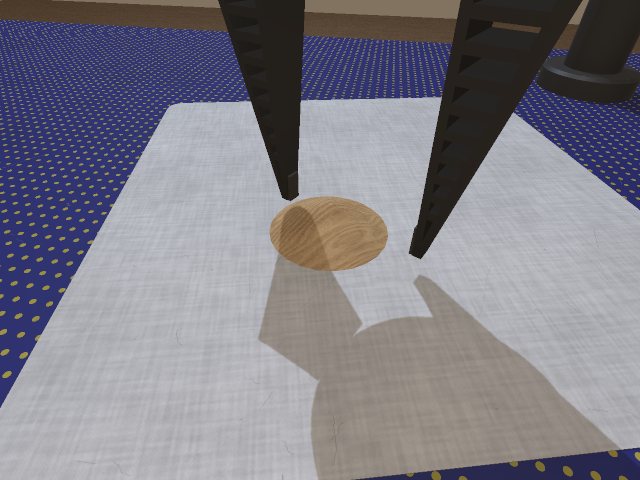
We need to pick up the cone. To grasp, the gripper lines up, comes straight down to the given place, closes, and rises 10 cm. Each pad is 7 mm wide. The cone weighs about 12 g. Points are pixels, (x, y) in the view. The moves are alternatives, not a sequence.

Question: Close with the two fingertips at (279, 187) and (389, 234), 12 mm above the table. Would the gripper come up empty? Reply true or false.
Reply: true

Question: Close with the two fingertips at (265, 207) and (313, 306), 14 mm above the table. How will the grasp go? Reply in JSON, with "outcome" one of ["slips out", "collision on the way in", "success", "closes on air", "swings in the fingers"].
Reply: {"outcome": "closes on air"}

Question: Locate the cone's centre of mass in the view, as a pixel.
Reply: (328, 222)
